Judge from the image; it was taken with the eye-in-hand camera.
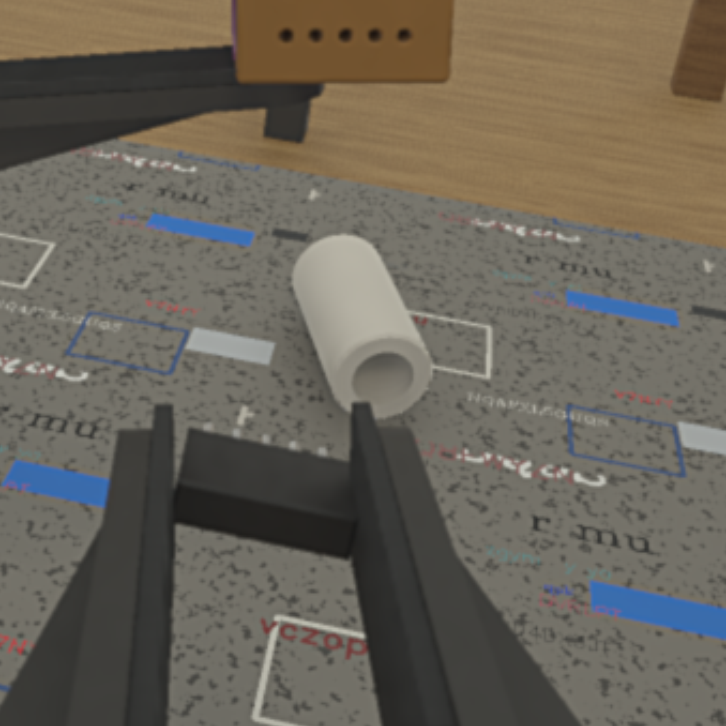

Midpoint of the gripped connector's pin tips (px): [265, 440]
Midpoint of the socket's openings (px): [345, 36]
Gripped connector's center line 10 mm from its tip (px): [264, 480]
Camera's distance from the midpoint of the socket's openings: 11.3 cm
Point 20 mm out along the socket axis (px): [375, 89]
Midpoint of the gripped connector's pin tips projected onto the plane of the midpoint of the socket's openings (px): [260, 393]
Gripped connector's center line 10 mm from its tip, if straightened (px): [271, 500]
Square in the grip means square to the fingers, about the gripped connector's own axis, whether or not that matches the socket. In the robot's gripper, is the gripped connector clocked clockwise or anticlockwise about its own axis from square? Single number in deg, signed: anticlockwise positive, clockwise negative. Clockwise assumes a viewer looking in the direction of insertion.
-12
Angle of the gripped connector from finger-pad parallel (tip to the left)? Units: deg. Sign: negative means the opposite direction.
-3
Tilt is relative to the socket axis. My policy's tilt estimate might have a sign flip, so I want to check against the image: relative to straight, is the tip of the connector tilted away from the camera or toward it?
The tip is tilted away from the camera.
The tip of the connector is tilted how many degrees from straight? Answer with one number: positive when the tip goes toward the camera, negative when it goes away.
-10°
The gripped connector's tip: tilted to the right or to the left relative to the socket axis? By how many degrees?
1° right
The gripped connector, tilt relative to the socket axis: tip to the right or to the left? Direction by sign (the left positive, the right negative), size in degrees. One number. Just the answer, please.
-1
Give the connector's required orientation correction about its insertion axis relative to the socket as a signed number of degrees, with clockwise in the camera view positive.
-12°
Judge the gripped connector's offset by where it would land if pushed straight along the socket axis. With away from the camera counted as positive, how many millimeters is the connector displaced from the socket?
31.4 mm
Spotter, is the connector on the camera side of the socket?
No
